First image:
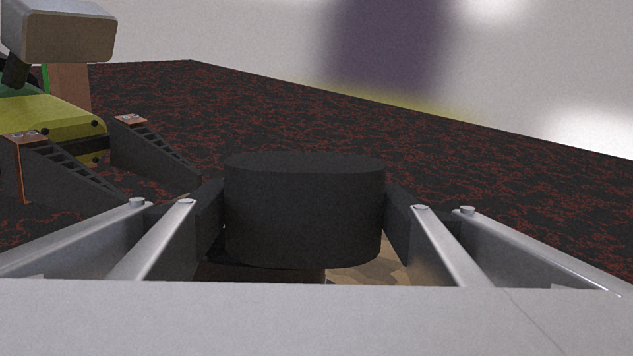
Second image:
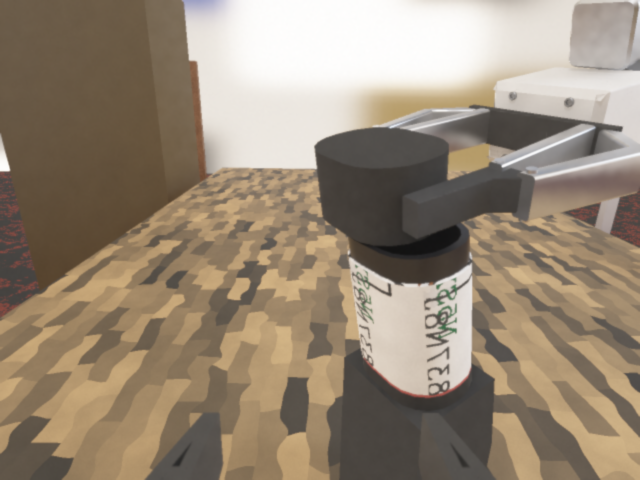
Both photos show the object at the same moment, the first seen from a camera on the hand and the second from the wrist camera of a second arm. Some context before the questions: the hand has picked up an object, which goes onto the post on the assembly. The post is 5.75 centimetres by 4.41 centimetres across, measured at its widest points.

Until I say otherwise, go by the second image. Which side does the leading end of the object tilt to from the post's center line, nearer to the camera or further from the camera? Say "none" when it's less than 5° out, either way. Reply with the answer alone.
none

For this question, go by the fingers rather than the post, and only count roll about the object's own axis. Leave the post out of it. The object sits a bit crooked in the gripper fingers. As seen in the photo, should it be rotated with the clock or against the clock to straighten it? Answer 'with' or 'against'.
with

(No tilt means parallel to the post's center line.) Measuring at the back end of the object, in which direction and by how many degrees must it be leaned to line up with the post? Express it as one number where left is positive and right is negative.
+3°

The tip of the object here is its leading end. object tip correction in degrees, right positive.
3

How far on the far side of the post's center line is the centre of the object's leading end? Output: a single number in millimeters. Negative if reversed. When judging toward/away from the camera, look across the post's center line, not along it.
15

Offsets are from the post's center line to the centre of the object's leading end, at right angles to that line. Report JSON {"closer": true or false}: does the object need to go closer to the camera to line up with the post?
{"closer": true}
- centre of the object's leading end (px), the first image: [303, 242]
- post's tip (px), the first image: [259, 244]
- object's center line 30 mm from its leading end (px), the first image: [305, 172]
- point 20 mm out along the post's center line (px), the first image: [263, 198]
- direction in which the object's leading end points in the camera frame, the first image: [-0.03, 0.98, 0.21]
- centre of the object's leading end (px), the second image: [380, 214]
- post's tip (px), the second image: [404, 229]
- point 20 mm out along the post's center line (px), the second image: [401, 188]
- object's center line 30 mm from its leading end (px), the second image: [378, 155]
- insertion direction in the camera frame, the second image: [0.15, 0.89, 0.42]
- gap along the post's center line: 3 mm
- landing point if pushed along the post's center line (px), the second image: [380, 219]
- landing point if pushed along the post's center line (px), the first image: [302, 249]
